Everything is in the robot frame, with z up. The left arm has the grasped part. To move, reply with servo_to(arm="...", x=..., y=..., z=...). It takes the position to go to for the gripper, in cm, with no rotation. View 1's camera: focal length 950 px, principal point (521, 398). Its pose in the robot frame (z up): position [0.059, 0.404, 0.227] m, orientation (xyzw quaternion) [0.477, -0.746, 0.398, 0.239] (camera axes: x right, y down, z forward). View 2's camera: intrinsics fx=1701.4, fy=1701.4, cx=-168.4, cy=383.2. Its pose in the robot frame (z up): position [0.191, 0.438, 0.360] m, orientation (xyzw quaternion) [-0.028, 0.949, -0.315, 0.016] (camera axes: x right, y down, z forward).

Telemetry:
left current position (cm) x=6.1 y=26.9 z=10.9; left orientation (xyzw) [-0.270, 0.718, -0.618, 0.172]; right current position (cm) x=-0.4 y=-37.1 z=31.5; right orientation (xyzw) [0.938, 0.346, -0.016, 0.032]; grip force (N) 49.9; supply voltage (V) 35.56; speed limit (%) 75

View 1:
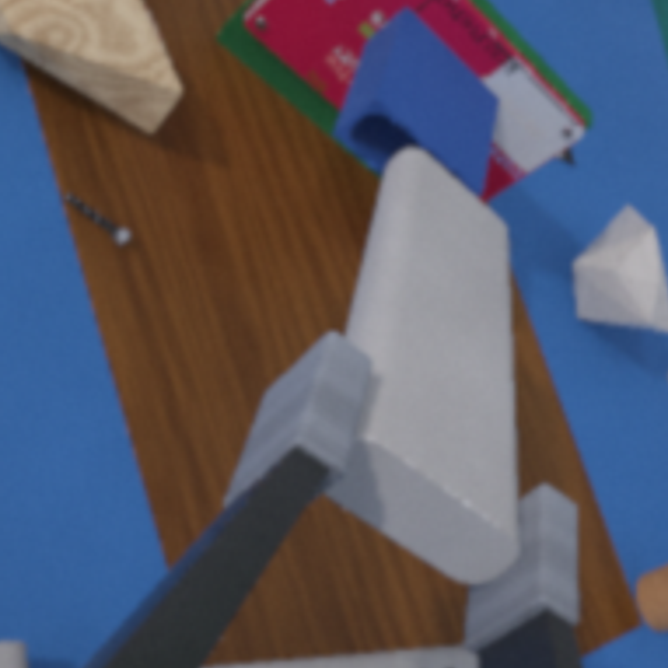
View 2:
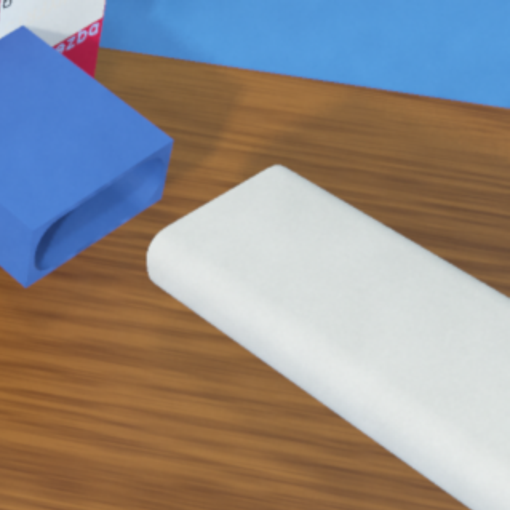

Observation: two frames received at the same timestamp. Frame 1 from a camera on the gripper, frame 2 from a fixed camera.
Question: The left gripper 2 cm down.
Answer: servo_to(arm="left", x=6.1, y=26.9, z=8.9)
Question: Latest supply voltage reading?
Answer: 35.56 V
